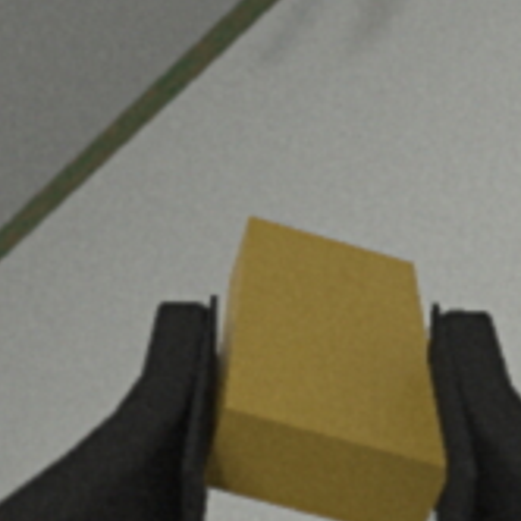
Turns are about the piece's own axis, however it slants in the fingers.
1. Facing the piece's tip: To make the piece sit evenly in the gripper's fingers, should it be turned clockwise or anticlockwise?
Clockwise

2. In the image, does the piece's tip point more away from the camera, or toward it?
Away
